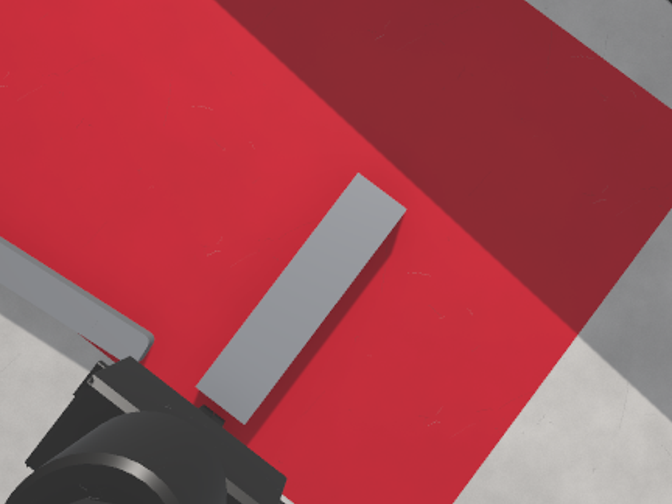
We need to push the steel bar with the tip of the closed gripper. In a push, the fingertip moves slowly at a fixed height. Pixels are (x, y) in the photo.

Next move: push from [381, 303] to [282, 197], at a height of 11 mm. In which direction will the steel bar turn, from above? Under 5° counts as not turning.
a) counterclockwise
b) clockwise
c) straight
a
